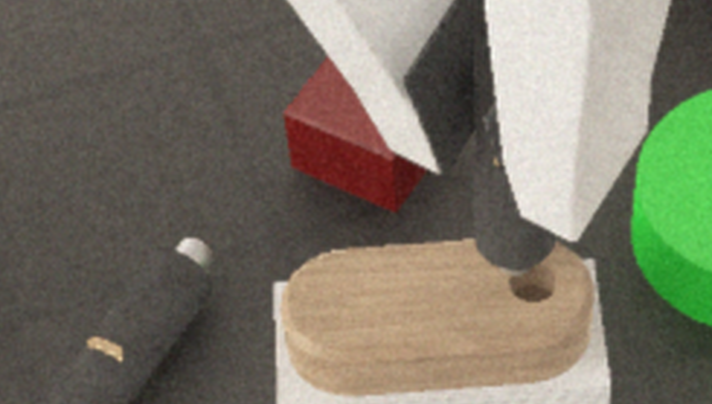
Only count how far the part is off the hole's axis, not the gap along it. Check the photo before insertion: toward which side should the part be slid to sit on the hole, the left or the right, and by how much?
The right, 3 mm

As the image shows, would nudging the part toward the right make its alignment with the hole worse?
No

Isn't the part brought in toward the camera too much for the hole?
No

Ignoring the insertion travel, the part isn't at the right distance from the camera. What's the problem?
It's too far from the camera.
